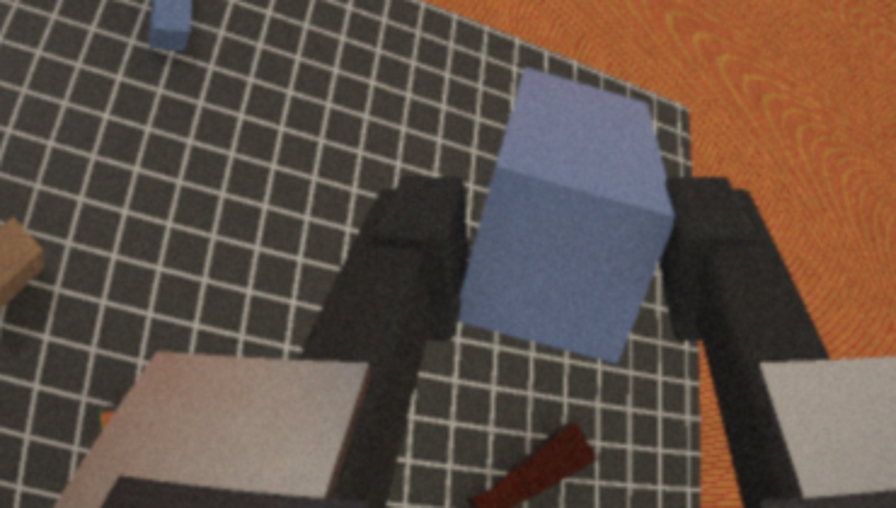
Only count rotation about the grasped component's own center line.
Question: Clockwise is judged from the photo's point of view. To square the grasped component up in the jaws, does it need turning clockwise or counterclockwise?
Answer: counterclockwise

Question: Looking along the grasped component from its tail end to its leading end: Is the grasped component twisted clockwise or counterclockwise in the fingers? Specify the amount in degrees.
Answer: clockwise, 16.8 degrees
